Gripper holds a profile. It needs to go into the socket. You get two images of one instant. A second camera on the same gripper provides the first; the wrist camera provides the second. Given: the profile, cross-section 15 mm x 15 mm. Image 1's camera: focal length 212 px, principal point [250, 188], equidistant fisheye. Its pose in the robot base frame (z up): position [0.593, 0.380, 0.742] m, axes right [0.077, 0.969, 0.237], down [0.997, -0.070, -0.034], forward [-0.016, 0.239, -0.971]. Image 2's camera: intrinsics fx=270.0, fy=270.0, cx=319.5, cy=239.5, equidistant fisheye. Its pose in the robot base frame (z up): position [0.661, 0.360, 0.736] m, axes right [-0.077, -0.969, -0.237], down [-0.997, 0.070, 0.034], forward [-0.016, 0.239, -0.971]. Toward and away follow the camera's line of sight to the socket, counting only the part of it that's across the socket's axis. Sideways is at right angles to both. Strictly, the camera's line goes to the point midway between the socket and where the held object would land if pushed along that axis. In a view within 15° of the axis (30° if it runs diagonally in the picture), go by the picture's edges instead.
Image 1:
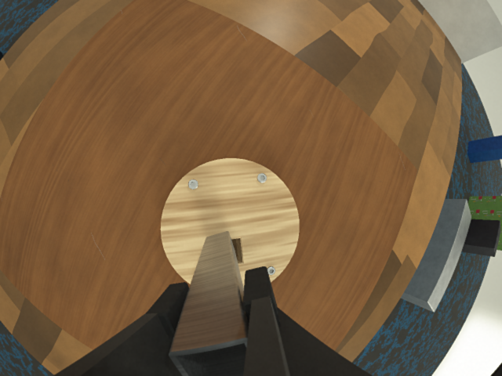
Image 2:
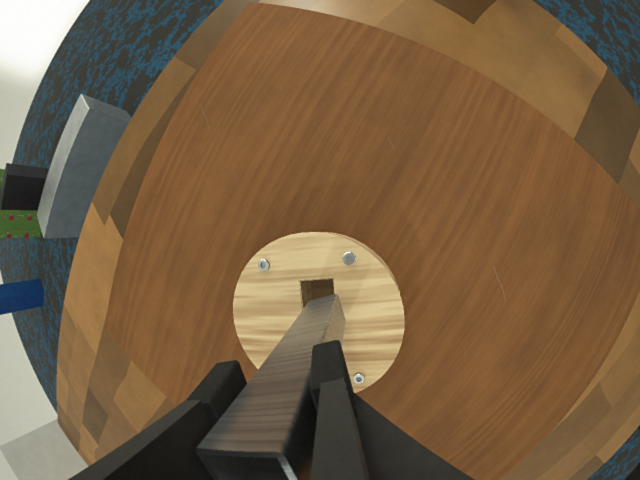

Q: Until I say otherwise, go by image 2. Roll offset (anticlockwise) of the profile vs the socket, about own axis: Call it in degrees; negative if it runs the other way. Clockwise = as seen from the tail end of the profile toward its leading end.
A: 10.2

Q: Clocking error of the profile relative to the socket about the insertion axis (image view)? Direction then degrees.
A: CCW 10.2 deg

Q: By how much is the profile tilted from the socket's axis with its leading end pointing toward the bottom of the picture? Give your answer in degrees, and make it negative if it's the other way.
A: 0.9

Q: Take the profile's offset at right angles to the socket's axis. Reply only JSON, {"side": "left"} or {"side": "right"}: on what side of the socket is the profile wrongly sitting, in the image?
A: {"side": "right"}

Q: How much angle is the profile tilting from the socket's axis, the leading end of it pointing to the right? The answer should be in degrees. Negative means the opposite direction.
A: -6.0

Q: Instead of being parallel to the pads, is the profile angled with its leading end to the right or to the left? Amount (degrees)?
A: Right, 7.7 degrees

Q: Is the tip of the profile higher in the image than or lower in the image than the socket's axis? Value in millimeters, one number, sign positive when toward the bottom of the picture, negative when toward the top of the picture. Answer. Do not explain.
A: 6.2

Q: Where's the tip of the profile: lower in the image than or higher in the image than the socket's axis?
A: Lower
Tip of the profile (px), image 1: [220, 245]
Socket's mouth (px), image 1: [228, 252]
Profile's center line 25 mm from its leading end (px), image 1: [220, 257]
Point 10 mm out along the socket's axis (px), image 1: [231, 256]
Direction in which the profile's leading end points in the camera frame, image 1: [-0.13, 0.02, 0.99]
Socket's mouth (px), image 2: [317, 296]
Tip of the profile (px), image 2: [327, 311]
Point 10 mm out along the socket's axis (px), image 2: [312, 301]
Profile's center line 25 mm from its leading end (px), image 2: [320, 329]
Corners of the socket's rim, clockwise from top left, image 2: [299, 281], [332, 279], [335, 312], [303, 313]
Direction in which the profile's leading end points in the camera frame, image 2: [0.13, -0.02, 0.99]
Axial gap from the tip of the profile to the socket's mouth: 4.1 mm
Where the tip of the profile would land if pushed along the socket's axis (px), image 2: [328, 309]
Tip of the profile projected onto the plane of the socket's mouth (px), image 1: [219, 243]
